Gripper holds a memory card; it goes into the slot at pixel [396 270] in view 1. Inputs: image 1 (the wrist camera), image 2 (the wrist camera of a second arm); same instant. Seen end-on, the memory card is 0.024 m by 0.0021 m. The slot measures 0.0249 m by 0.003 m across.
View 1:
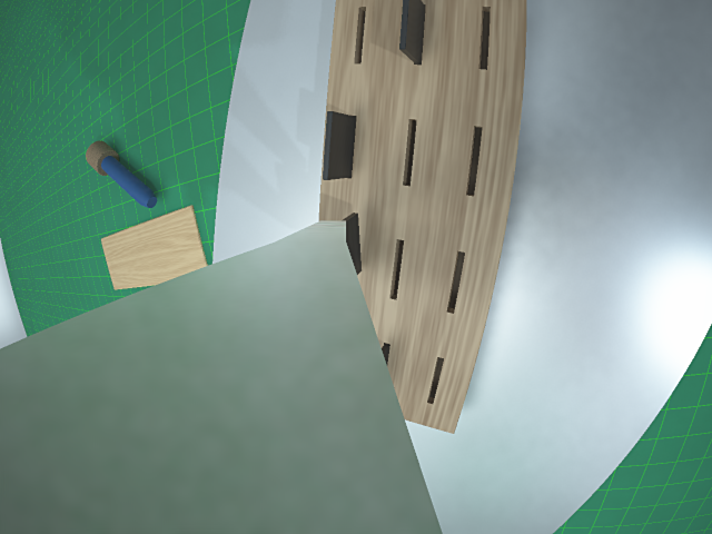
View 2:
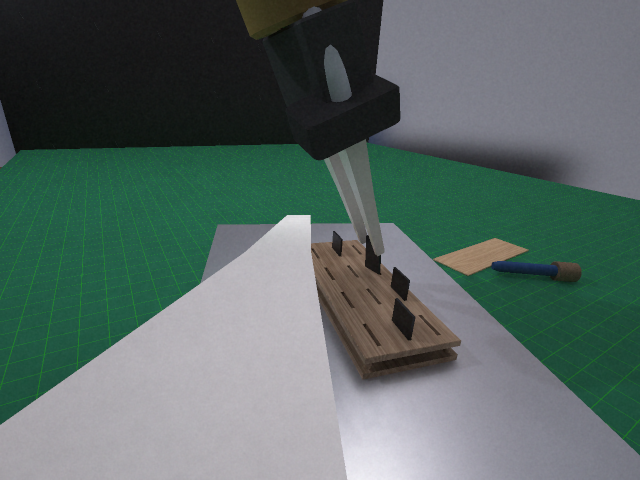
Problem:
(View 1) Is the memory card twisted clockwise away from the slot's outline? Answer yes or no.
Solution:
No

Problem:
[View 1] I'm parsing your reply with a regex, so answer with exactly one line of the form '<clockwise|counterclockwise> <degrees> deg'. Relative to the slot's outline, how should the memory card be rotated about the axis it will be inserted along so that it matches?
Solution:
clockwise 5 deg

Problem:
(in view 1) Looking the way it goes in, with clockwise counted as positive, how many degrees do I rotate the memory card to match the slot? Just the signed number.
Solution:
+5

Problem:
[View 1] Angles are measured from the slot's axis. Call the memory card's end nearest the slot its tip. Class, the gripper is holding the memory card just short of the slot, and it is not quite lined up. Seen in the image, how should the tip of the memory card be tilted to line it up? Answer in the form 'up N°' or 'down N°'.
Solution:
down 9°

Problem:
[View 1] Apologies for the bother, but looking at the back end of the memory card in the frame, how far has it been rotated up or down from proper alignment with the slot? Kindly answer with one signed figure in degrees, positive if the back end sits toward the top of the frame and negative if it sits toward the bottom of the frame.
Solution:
-9°

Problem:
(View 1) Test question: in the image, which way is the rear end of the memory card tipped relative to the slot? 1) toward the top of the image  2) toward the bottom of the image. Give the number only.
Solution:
2

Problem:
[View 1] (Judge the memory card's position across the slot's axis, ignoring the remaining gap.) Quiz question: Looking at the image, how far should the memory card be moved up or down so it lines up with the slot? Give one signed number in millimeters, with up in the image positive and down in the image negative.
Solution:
-10.7 mm

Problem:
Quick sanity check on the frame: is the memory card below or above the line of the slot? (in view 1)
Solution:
Above

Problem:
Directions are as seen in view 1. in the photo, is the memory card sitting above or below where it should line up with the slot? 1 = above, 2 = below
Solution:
1

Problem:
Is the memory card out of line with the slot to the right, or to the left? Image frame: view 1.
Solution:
left

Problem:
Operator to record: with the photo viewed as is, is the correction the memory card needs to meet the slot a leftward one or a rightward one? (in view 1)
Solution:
Rightward

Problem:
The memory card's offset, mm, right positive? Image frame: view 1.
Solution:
-14.9 mm
